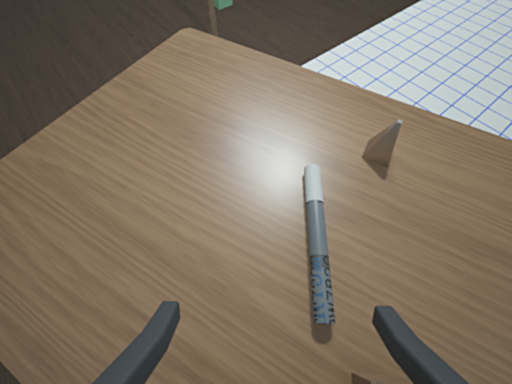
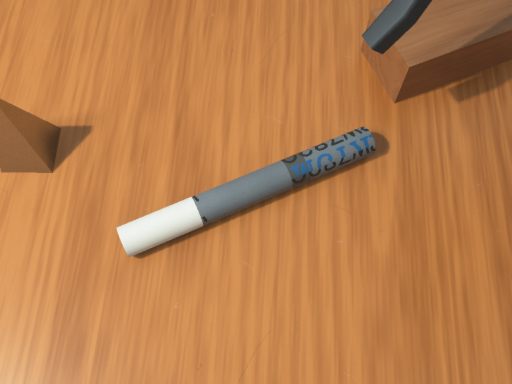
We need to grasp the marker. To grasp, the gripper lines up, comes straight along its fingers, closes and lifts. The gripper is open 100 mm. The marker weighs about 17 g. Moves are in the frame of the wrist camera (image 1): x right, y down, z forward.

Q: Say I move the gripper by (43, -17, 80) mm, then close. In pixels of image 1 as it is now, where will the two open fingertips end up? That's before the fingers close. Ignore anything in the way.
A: (259, 245) and (378, 247)

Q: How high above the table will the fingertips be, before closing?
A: 12 mm

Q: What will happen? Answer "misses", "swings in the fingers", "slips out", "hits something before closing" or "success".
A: success

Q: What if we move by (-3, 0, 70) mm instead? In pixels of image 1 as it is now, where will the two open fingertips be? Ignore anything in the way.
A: (203, 268) and (327, 270)

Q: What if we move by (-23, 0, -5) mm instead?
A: (130, 315) and (331, 320)

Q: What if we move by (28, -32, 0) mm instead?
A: (233, 249) and (426, 253)

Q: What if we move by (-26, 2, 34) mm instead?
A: (156, 288) and (308, 291)

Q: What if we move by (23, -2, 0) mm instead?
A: (224, 307) and (417, 311)

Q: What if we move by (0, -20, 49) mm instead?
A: (201, 249) and (340, 252)

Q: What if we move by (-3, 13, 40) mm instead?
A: (194, 301) and (340, 304)

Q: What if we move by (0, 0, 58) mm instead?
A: (204, 273) and (335, 275)
